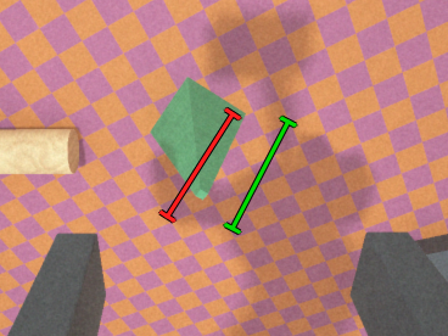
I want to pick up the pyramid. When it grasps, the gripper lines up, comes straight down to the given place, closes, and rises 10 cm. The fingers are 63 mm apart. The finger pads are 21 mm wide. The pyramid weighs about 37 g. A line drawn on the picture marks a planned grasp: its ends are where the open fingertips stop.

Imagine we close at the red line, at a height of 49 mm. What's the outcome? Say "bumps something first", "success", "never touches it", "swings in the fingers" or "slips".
success
